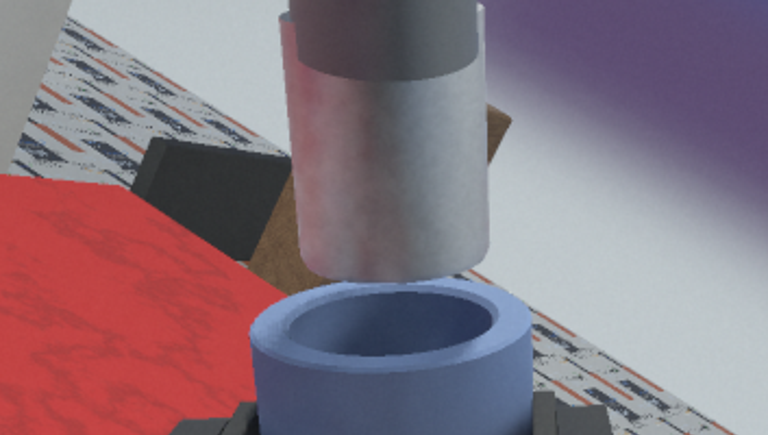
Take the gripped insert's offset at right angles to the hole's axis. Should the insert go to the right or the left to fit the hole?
It should go to the left.

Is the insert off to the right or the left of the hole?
It's off to the right.
